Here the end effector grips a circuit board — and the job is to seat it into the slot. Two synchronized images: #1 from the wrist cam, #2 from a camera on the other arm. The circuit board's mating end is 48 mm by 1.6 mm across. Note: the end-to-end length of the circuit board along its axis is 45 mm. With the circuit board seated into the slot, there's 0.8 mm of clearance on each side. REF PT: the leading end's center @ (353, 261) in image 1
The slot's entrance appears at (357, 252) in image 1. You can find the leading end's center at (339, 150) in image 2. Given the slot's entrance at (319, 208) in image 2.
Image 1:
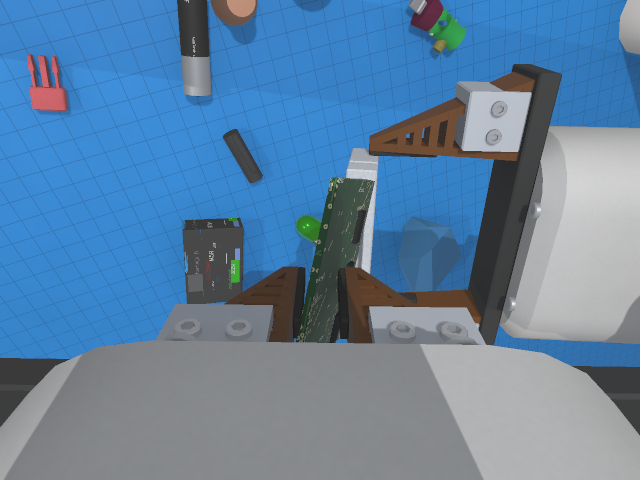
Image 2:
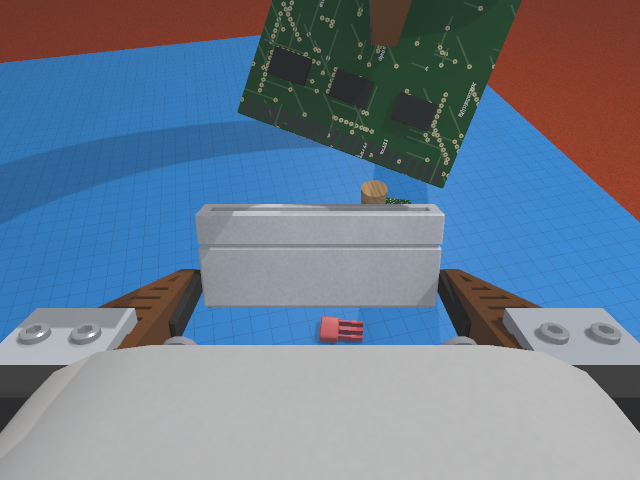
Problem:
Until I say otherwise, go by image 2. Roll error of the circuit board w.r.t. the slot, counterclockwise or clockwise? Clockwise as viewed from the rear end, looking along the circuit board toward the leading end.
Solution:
Clockwise

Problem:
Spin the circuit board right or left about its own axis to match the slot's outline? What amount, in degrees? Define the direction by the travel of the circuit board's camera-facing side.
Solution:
7.4 degrees right

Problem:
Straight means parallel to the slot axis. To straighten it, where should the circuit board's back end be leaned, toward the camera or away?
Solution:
It should be leaned toward the camera.

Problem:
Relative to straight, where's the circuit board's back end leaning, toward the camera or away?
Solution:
It's leaning away from the camera.

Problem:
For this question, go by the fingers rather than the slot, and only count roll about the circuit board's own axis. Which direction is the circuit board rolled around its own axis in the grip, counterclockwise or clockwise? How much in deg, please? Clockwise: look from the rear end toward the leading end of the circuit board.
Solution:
11.6 degrees clockwise

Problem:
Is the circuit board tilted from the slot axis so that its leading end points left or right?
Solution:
Left
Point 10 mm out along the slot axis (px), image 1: (354, 268)
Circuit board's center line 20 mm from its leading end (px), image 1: (338, 275)
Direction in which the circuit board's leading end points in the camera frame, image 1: [0.27, -0.12, 0.96]
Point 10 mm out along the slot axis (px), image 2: (319, 165)
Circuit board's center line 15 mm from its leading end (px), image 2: (363, 83)
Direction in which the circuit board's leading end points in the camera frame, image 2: [-0.34, 0.92, 0.19]
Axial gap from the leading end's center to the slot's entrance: 13.1 mm
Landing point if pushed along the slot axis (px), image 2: (338, 208)
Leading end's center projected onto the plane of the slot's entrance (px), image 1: (356, 240)
